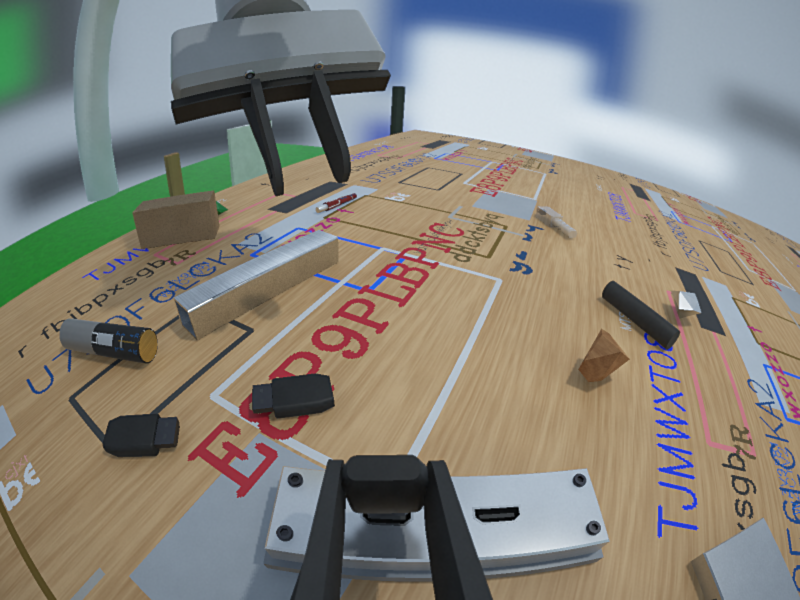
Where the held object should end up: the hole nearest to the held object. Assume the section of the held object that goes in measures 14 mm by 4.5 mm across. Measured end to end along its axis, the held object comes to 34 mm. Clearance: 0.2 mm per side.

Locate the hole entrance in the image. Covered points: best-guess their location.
(386, 516)

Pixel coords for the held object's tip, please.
(387, 509)

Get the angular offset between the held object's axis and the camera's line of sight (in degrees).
15.0°

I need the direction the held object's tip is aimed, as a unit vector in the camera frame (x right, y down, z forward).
[0.00, 0.73, 0.68]

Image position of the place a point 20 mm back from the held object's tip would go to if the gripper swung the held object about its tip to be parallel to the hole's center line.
(390, 476)

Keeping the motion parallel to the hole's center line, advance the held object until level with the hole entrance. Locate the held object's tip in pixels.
(386, 516)

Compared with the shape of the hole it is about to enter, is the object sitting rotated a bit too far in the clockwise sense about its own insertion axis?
No

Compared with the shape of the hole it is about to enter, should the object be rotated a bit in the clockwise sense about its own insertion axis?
Yes

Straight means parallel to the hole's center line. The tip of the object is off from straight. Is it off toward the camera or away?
away

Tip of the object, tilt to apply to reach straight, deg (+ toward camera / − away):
9.6°

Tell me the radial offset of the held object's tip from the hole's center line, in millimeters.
0.0 mm
